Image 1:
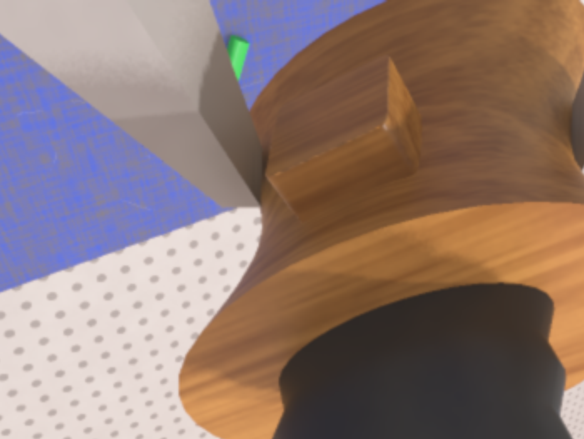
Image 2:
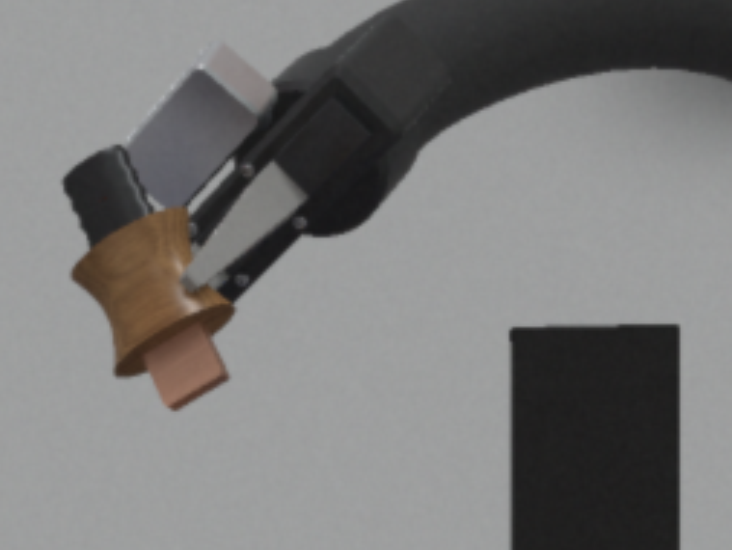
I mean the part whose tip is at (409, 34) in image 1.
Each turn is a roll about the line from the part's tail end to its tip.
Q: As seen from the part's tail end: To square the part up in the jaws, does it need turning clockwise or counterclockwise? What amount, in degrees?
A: Clockwise, 27°

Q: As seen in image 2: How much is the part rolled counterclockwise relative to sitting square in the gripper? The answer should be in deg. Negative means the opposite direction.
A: -27

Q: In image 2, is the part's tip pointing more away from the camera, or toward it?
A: Toward
